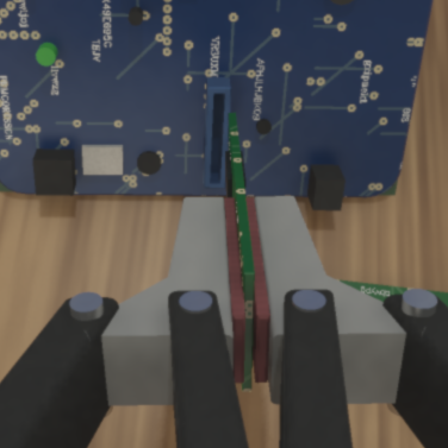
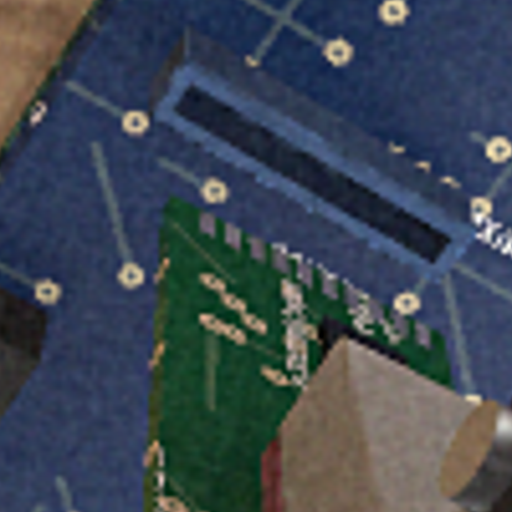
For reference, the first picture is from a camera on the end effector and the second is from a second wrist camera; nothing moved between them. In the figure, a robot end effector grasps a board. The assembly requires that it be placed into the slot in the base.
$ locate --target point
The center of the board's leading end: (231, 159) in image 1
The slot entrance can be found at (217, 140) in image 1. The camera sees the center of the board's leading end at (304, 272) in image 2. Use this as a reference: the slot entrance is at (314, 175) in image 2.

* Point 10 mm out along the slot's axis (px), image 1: (219, 158)
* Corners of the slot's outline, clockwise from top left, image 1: (213, 93), (225, 93), (220, 183), (209, 183)
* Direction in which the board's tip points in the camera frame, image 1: [0.01, -0.48, 0.88]
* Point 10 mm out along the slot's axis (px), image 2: (316, 230)
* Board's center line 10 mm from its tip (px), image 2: (308, 333)
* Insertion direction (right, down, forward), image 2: [0.03, -0.50, 0.87]
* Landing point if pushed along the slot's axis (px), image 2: (303, 205)
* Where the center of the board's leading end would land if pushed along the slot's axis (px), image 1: (228, 137)

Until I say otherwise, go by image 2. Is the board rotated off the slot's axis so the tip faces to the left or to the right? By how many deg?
1 degree left

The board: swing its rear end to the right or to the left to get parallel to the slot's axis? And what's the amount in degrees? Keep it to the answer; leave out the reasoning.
1 degree left

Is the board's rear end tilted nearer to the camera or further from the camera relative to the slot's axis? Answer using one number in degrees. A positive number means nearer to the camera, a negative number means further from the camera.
1

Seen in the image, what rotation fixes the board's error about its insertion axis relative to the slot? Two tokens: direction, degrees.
clockwise 3

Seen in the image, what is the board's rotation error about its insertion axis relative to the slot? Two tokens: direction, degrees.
anticlockwise 3

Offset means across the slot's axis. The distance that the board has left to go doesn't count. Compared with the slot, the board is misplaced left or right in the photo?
Left

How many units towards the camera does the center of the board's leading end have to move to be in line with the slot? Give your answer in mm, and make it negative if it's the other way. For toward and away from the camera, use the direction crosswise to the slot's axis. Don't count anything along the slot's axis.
2.5

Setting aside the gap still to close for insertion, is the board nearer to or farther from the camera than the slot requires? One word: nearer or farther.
farther
